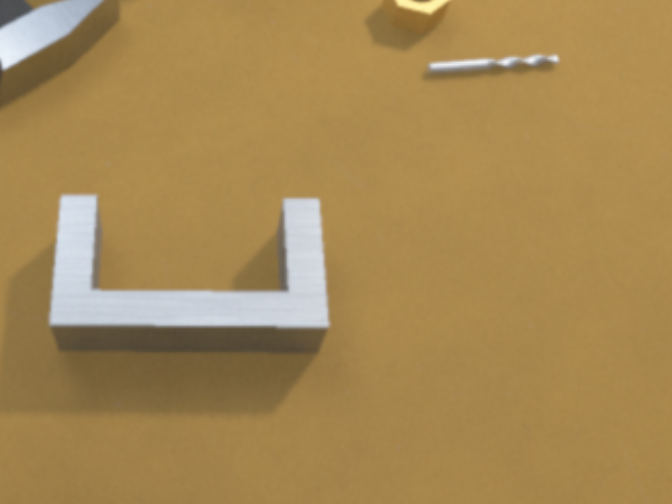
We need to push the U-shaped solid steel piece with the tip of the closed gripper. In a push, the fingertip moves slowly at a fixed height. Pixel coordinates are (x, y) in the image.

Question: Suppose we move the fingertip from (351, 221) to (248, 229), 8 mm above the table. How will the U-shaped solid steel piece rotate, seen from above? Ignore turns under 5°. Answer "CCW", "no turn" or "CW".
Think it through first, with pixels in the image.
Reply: In the image, it goes mostly left.
The center of mass is at (189, 293). Projected to the push's height, it's at (189, 300).
The push's line passes above the center of mass.
Pushing left, above the center of mass, turns it counterclockwise.
Answer: CCW
